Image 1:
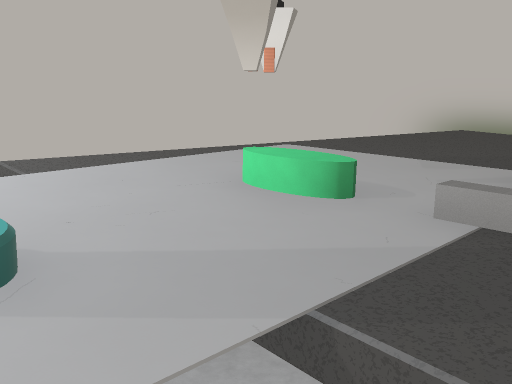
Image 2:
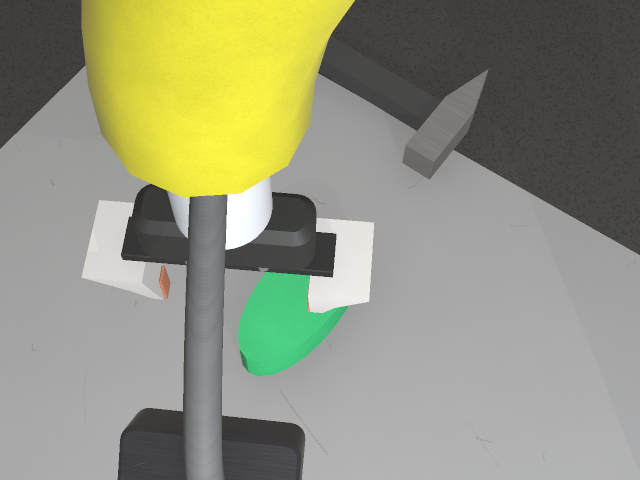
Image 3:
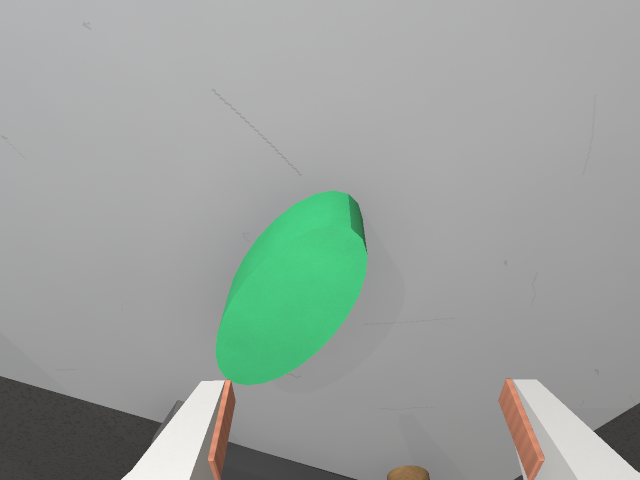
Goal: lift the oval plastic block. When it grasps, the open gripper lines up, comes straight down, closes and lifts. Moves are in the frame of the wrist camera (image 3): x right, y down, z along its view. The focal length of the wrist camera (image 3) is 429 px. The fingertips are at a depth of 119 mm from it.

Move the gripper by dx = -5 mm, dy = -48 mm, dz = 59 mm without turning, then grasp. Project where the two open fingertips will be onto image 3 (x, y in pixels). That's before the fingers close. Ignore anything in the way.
(249, 225) and (427, 223)

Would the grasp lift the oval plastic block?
No.

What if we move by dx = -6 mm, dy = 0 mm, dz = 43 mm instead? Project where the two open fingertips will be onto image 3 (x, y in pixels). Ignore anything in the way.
(239, 350) and (435, 349)

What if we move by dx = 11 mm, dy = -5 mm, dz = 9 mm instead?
(275, 363) and (524, 362)

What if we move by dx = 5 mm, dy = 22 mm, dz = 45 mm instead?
(271, 407) and (464, 406)
